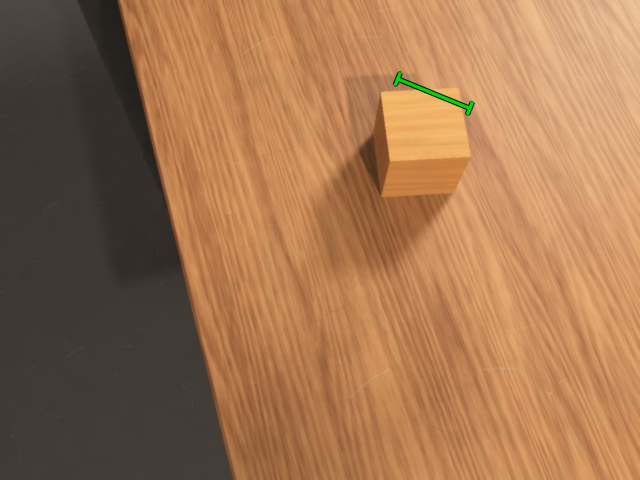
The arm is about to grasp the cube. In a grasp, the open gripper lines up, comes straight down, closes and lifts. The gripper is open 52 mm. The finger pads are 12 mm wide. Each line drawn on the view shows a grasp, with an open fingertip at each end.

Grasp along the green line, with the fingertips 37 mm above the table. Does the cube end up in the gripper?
No.
